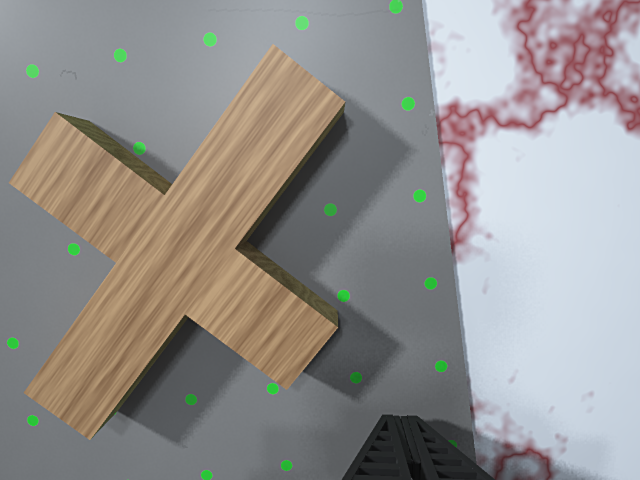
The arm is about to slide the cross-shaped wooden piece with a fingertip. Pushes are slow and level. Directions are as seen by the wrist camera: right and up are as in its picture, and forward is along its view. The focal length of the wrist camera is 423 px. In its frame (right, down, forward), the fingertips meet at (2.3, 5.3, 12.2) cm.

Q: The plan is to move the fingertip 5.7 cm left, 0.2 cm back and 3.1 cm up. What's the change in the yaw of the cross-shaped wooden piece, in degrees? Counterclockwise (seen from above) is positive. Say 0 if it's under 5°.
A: -20

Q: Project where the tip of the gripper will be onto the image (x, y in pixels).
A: (200, 317)
